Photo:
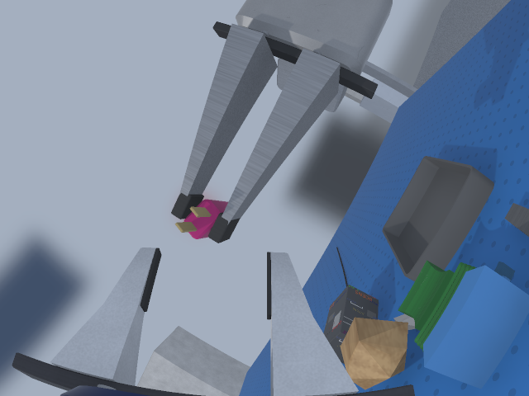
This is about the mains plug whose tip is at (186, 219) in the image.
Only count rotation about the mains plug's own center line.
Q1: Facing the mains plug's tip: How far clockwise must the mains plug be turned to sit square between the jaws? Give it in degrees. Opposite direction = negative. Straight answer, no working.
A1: -18
